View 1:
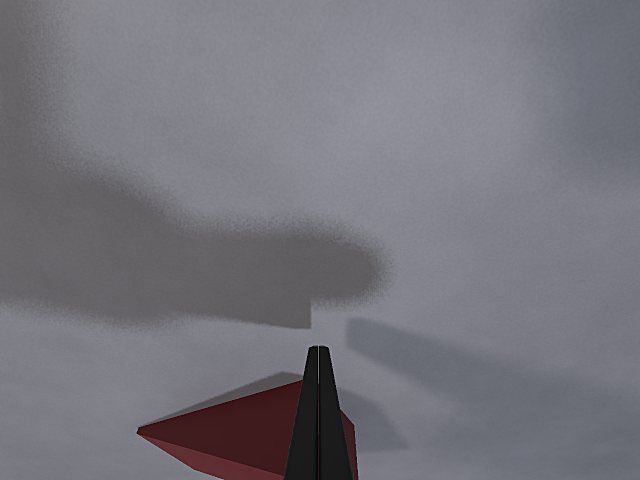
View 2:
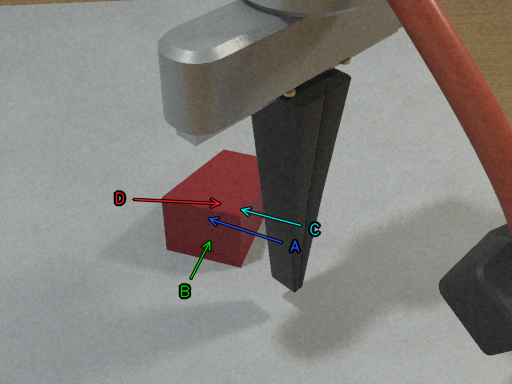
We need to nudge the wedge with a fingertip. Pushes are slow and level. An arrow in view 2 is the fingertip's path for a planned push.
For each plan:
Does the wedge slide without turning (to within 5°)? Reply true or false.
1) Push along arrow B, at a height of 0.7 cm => true
